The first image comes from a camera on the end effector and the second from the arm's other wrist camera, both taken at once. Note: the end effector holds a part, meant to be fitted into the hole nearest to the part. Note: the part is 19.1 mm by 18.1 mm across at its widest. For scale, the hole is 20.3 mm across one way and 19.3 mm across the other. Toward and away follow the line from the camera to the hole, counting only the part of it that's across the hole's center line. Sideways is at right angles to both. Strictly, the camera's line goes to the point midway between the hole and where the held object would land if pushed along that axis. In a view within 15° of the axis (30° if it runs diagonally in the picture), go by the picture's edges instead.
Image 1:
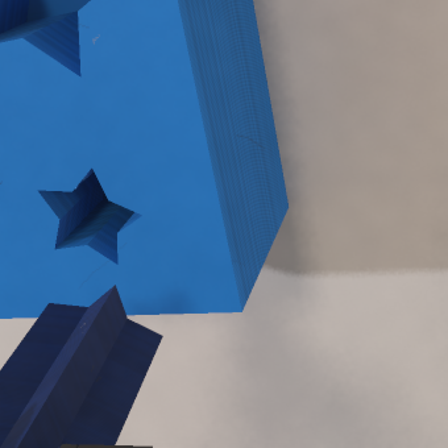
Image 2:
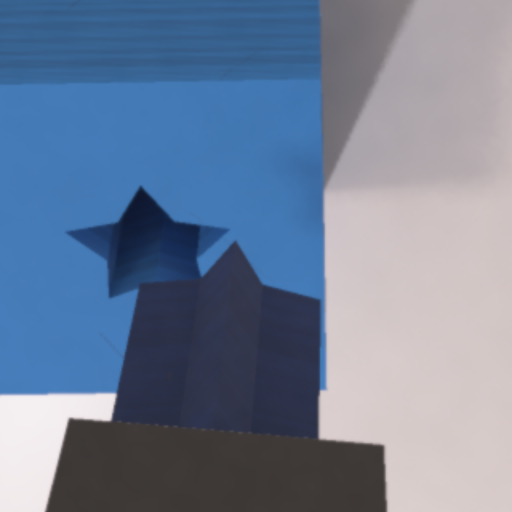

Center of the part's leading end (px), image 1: [102, 334]
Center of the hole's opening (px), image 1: [88, 218]
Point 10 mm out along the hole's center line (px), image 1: [61, 246]
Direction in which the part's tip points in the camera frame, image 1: [0.03, -0.31, 0.95]
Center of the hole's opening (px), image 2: [150, 249]
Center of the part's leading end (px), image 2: [228, 313]
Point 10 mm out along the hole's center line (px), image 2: [141, 309]
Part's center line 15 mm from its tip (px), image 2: [217, 417]
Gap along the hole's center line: 19.2 mm
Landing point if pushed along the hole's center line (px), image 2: [237, 193]
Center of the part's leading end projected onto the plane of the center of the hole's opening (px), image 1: [148, 269]
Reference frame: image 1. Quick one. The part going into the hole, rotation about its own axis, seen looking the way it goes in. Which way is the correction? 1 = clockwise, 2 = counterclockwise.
2
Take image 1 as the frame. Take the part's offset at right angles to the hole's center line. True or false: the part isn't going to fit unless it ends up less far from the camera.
True
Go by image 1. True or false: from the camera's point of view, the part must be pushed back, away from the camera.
False
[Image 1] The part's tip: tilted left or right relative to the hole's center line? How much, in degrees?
Left, 4°
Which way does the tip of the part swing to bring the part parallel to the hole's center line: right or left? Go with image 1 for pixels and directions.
Right
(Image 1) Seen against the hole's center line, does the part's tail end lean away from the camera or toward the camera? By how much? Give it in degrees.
Toward, 5°
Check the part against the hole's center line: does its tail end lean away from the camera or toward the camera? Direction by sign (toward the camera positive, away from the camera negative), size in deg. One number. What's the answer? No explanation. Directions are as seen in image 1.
5
